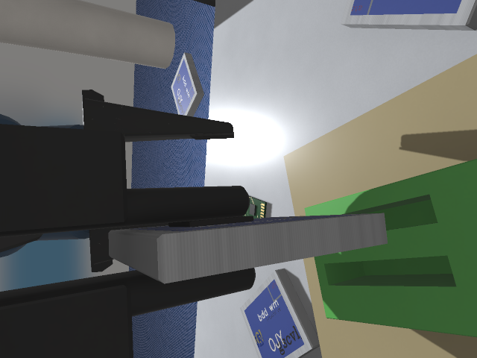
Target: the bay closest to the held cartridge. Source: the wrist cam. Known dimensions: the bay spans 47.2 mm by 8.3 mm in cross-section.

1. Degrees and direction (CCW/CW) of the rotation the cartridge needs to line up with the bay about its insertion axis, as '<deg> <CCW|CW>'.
8 CCW

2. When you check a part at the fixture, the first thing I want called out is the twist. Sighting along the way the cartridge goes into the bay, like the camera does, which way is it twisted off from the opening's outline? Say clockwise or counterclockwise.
clockwise
